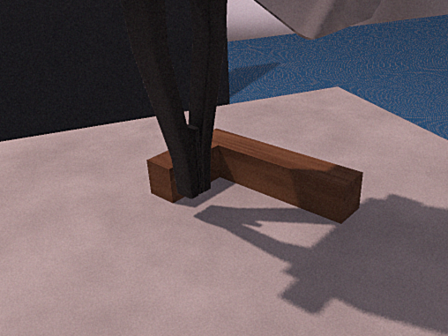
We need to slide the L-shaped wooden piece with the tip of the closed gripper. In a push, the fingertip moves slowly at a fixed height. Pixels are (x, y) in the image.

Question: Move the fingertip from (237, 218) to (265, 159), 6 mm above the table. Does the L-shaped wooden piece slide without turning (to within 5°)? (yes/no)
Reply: no
